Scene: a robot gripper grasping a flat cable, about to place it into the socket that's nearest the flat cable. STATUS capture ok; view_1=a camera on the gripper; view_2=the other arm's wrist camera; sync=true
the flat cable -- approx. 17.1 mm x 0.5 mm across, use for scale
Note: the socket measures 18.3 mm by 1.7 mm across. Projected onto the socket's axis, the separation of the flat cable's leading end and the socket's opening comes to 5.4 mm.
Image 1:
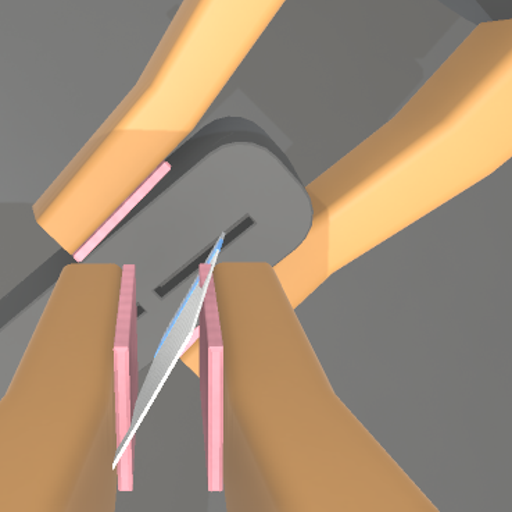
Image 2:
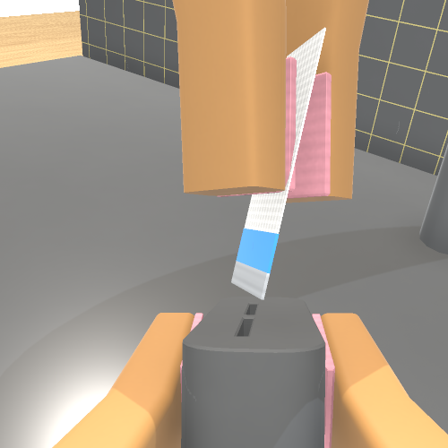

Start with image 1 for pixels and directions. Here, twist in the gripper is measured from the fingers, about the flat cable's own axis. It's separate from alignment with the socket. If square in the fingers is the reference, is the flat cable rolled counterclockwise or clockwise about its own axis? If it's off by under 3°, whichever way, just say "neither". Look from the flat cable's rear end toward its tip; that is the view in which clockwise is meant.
Clockwise
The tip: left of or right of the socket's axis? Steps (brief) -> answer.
Tip at (194, 283), socket at (203, 257)
Gap along the axis ≈ 5.4 mm
Pushed straight in, it lands at (193, 267)
Its miss has a component of 11.4 px left
Scale that way ≈ 6.73 px/mm
Offset = 11.4 / 6.73 = 1.7 mm
So: Left
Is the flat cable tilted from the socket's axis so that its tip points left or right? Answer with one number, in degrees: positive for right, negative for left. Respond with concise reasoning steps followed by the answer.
Tip at (194, 283)
30 mm back along its center line: (164, 363)
If it were straight, that would be at (205, 406)
The difference has a component of 36.6 px left
At about 9.48 px/mm, that's 36.6 / 9.48 = 3.9 mm
Its rear end leans asin(3.9 / 30) = 7° that way, so its tip points right
So: 7
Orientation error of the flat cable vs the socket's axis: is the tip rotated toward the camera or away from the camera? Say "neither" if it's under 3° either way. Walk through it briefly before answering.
Tip at (194, 283)
30 mm back along its center line: (164, 363)
If it were straight, that would be at (205, 406)
The difference has a component of 43.3 px toward the camera
At about 8.45 px/mm, that's 43.3 / 8.45 = 5.1 mm
Its rear end leans asin(5.1 / 30) = 10° that way, so its tip points away from the camera
So: Away
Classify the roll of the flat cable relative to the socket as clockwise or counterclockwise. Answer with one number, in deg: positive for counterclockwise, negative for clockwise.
20
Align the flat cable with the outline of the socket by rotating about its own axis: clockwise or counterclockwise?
Clockwise
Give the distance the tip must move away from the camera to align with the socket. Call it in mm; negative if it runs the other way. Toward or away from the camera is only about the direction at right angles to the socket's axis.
-1.4
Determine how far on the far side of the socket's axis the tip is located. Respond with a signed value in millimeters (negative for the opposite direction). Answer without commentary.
1.4
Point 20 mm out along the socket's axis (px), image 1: (211, 322)
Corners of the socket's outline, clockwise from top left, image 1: (153, 291), (247, 215), (254, 223), (161, 298)
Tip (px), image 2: (245, 290)
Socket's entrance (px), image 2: (245, 325)
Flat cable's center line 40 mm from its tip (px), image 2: (301, 52)
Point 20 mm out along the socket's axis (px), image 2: (247, 200)
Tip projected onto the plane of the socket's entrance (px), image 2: (245, 323)
